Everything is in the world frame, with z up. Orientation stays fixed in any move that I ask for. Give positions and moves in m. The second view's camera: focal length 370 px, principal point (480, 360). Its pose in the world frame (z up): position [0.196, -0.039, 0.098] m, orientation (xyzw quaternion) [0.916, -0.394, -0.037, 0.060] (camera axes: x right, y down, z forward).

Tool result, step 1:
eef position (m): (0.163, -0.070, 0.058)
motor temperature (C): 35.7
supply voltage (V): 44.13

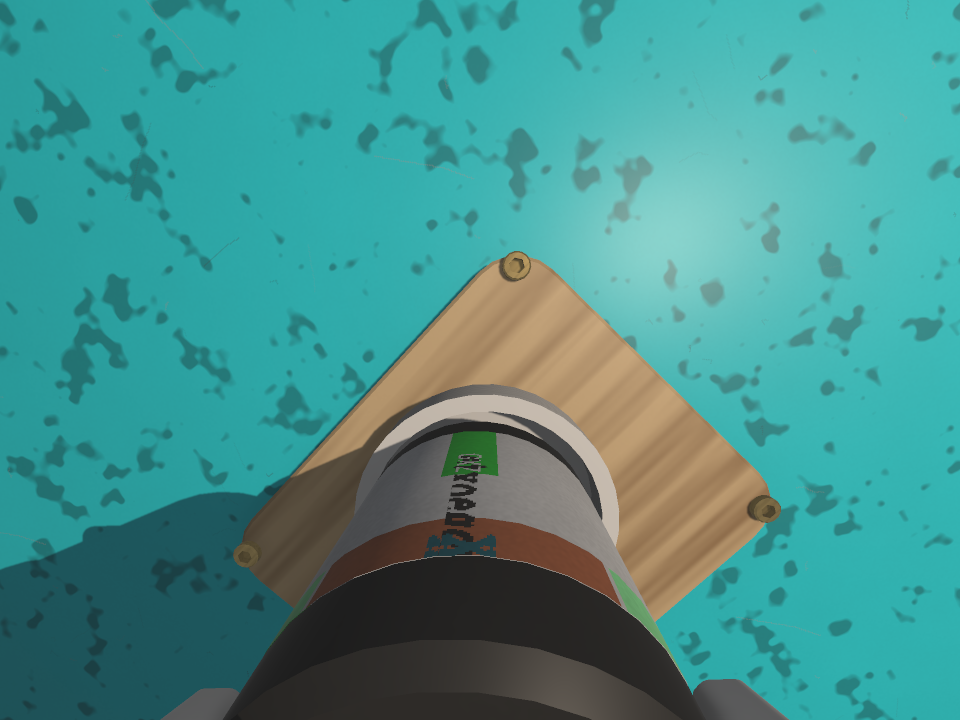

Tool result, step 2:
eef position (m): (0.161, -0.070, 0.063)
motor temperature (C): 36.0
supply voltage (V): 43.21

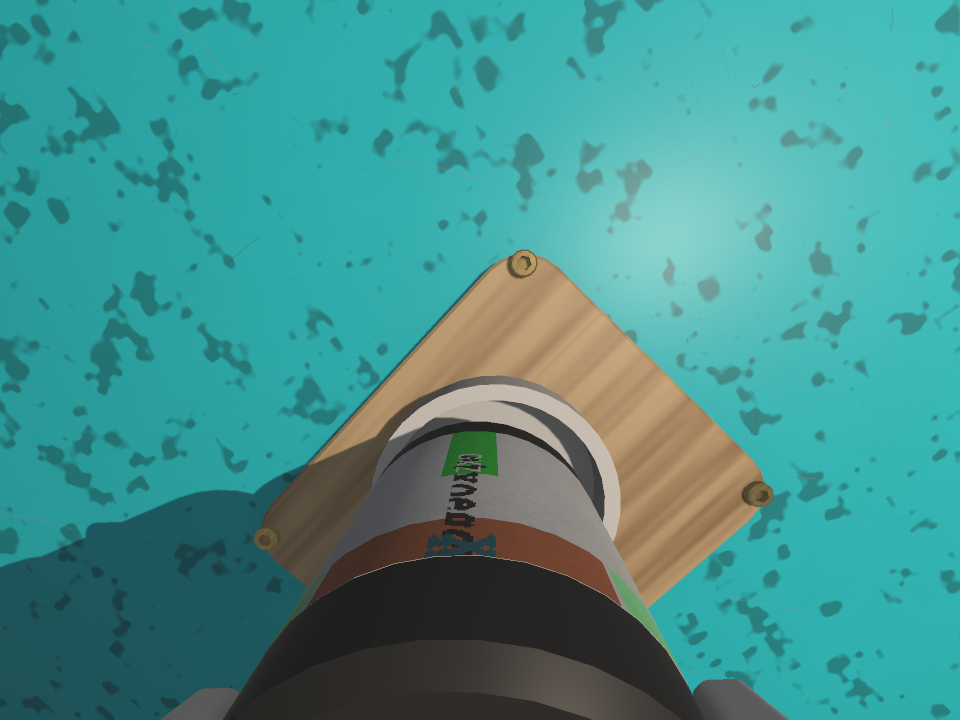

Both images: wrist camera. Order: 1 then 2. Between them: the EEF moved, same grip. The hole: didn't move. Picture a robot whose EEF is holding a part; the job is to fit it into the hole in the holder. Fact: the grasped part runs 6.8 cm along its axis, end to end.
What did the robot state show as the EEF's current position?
(0.161, -0.070, 0.063)
